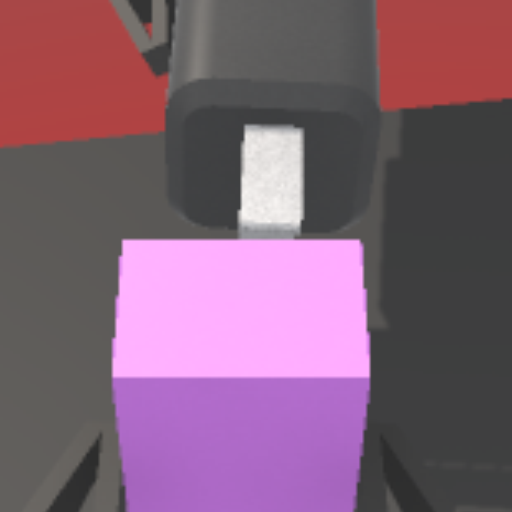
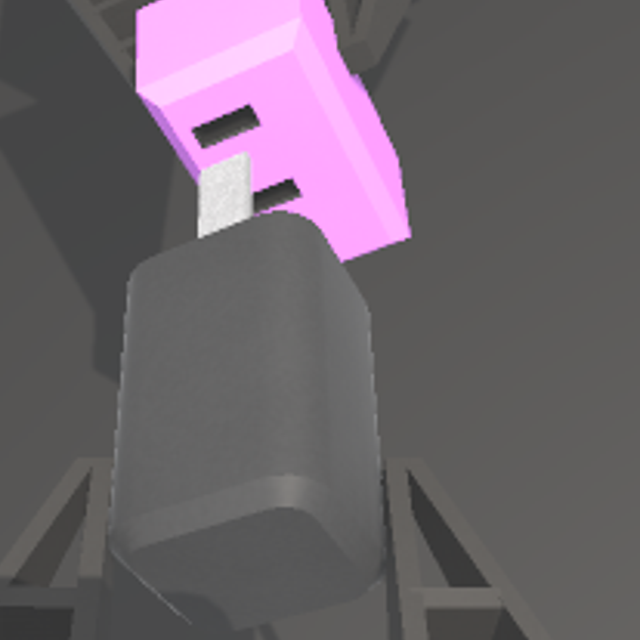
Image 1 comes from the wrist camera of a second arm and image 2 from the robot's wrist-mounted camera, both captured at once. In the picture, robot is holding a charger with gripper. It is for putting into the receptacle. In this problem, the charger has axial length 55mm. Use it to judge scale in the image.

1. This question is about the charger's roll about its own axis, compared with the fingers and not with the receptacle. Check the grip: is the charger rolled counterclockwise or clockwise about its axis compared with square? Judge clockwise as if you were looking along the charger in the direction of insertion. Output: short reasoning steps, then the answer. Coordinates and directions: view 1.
Across its tip, its midline runs from [237, 272] to [296, 274]
Square in the fingers, that would run from [240, 281] to [294, 265]
So it's rolled about 27° counterclockwise
=> counterclockwise
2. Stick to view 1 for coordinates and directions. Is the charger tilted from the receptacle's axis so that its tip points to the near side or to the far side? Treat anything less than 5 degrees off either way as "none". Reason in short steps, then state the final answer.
Tip at [267, 273]
30 mm back along its center line: [272, 91]
If it were straight, that would be at [264, 94]
The difference has a component of 3.1 px to the near side
At about 6.75 px/mm, that's 3.1 / 6.75 = 0.5 mm
Its back end leans asin(0.5 / 30) = 1° that way, so its tip points to the far side
=> none
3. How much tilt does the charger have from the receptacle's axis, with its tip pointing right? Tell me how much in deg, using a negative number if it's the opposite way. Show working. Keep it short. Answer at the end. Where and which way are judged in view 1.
Tip at [267, 273]
30 mm back along its center line: [272, 91]
If it were straight, that would be at [264, 94]
The difference has a component of 7.9 px right
At about 8.35 px/mm, that's 7.9 / 8.35 = 0.9 mm
Its back end leans asin(0.9 / 30) = 2° that way, so its tip points left
=> -2
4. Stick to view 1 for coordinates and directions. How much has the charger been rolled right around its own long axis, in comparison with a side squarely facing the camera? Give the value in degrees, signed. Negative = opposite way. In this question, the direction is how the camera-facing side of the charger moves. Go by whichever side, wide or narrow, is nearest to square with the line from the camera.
+2
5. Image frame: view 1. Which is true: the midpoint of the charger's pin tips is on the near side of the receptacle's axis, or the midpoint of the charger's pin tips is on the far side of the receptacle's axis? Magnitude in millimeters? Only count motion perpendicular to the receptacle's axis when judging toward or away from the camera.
0.4 mm to the near side
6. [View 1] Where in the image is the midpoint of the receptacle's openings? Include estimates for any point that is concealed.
[269, 328]
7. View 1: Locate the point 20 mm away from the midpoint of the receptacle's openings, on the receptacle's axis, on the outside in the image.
[267, 195]
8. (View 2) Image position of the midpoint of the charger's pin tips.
[250, 199]
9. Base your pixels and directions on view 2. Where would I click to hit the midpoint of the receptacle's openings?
[248, 163]
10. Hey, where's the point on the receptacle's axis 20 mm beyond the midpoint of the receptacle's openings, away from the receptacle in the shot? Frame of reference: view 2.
[253, 273]
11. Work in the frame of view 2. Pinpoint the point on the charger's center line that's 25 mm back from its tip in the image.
[250, 347]
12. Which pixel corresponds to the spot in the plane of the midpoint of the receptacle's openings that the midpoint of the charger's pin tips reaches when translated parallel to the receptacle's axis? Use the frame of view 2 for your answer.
[248, 160]
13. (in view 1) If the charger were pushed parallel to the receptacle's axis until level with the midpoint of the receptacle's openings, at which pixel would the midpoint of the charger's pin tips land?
[267, 325]
